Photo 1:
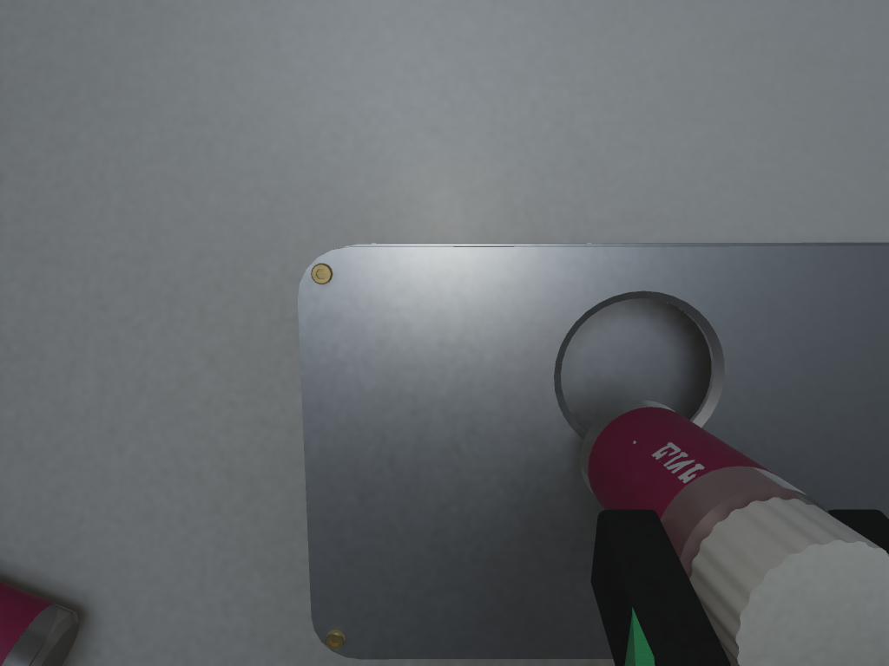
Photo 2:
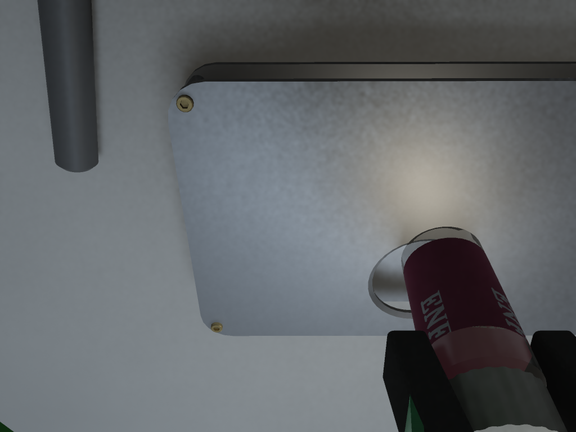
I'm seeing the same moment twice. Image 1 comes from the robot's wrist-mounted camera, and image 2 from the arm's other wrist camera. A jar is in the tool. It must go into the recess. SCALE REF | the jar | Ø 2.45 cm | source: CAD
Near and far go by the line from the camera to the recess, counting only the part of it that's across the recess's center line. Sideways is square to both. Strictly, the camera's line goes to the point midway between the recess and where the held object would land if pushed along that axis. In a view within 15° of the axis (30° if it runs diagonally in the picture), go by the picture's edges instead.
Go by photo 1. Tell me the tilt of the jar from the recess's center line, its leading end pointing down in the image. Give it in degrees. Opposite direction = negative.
1.0
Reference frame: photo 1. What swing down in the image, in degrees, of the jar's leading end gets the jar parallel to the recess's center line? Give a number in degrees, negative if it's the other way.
-1.0
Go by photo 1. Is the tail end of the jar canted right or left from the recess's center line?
right
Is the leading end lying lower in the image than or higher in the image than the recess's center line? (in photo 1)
lower
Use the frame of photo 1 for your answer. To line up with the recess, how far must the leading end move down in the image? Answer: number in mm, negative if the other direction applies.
-15.9
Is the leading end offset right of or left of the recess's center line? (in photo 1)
left
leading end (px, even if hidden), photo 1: (633,452)
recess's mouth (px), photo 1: (639,375)
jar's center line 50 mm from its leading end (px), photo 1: (771,578)
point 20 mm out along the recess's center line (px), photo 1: (671,401)
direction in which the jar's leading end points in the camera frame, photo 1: [-0.09, -0.16, 0.98]
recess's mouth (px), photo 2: (421,281)
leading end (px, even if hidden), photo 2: (439,254)
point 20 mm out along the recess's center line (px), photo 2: (438,326)
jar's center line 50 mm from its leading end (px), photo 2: (489,400)
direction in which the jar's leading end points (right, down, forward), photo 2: [0.09, -0.56, 0.82]
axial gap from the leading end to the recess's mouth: 4.5 mm
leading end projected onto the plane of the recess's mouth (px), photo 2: (435,245)
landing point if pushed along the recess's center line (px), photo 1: (627,445)
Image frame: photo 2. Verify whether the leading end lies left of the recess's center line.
no
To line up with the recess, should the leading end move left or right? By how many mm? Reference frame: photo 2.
left, 9.0 mm
